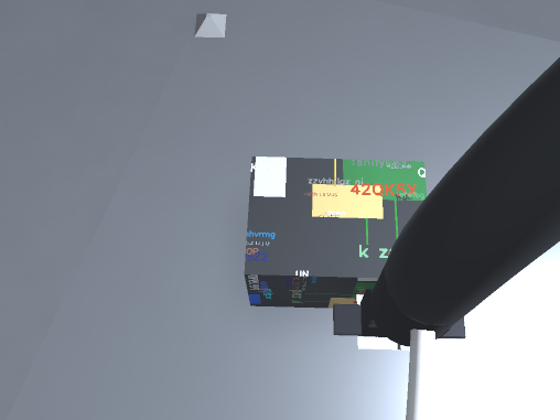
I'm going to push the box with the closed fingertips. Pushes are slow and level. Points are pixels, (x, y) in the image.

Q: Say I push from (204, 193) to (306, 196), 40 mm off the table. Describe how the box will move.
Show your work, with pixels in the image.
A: In the image, it goes mostly right.
The center of mass is at (334, 236).
The push's line passes above the center of mass.
Pushing right, above the center of mass, turns it clockwise.
Answer: It slides, and turns clockwise by about 20° (seen from above).
